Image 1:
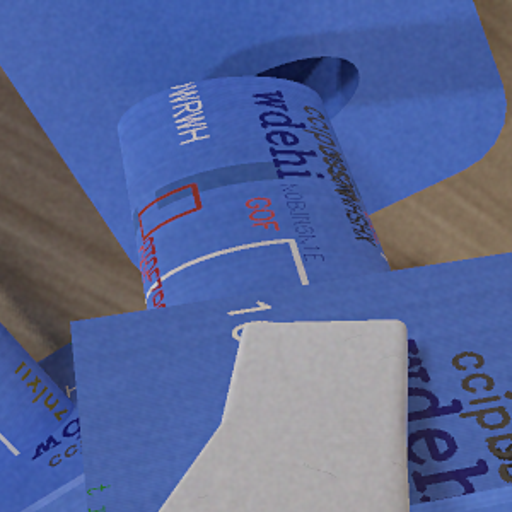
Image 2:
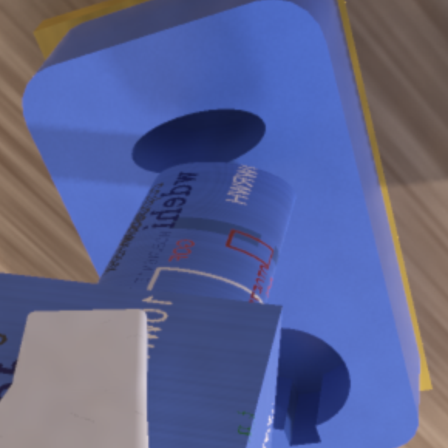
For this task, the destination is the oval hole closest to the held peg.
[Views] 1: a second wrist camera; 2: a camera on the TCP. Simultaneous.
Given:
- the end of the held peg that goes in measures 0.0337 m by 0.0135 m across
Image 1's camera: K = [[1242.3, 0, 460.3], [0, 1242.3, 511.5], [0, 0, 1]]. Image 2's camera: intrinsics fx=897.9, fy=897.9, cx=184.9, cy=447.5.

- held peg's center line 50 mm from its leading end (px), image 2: (178, 300)
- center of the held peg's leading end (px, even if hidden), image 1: (220, 113)
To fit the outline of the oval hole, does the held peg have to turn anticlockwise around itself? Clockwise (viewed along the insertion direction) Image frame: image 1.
yes
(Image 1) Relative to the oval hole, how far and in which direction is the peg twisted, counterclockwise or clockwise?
It's twisted 19° clockwise.
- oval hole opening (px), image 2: (196, 142)
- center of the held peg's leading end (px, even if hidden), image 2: (225, 187)
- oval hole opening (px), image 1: (269, 112)
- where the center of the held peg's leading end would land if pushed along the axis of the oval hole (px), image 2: (232, 166)
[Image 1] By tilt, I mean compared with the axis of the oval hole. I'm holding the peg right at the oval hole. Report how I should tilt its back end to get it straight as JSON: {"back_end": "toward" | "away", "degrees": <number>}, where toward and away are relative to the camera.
{"back_end": "toward", "degrees": 4}
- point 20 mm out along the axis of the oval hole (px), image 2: (180, 183)
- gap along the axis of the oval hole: 10 mm
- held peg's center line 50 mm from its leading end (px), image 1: (269, 285)
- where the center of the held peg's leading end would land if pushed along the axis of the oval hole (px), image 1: (214, 88)
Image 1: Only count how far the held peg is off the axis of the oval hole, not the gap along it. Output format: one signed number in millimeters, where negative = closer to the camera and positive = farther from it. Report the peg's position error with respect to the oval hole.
-7
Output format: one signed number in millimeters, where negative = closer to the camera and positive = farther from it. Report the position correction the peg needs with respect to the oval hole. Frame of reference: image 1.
7
